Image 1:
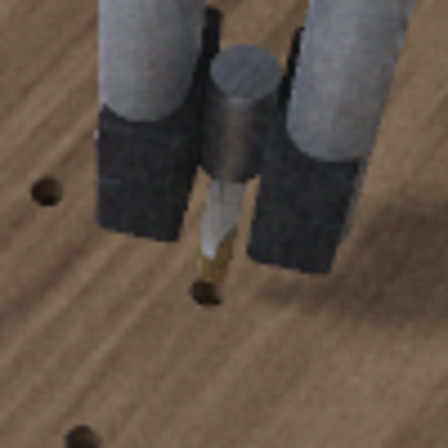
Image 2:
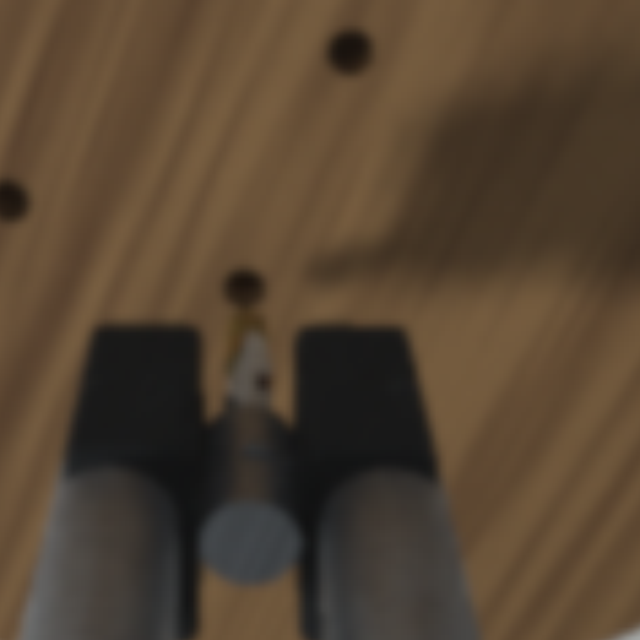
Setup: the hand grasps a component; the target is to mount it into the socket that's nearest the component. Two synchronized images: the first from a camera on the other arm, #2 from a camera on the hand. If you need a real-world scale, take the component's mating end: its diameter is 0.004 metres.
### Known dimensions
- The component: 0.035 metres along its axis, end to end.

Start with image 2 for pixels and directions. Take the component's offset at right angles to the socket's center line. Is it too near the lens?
No
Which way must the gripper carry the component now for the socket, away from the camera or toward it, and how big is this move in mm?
Toward the camera, 1.1 mm.
